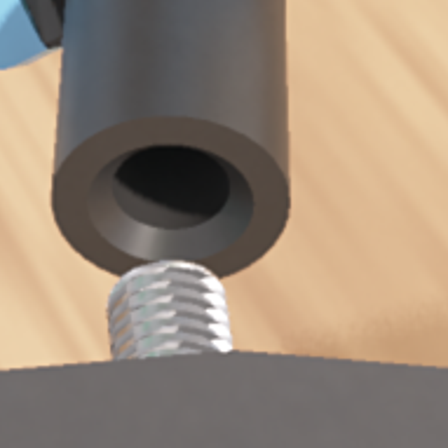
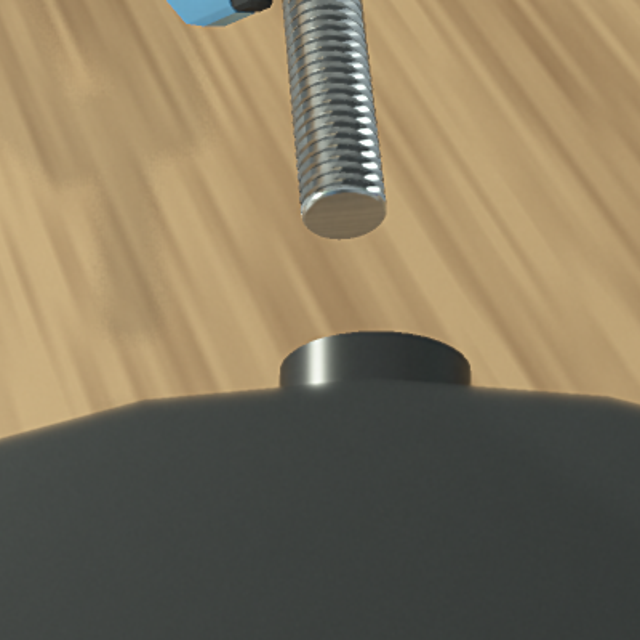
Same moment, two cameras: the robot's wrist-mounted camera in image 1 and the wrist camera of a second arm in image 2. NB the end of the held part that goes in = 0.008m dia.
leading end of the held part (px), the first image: (165, 299)
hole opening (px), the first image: (170, 204)
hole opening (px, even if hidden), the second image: (375, 374)
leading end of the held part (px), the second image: (344, 216)
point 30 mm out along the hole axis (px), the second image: (373, 94)
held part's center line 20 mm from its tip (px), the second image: (326, 45)
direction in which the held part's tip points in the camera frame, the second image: [0.09, 0.88, -0.46]
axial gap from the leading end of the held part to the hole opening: 13.7 mm
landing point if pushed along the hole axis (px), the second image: (344, 353)
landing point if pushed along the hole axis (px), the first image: (169, 152)
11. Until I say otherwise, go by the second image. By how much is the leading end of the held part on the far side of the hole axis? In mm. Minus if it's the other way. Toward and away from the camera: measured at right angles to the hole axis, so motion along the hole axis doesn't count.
-4.3
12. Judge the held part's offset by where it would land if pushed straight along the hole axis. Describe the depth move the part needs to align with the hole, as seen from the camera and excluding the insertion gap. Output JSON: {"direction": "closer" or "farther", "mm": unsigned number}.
{"direction": "farther", "mm": 4.3}
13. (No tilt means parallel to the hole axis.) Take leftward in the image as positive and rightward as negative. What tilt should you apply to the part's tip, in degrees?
5°
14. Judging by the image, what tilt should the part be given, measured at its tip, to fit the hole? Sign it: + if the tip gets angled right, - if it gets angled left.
-5°
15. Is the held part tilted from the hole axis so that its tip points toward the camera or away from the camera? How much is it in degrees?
toward, 3°
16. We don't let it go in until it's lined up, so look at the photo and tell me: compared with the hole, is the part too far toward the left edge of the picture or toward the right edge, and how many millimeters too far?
Toward the left edge, 2.7 mm
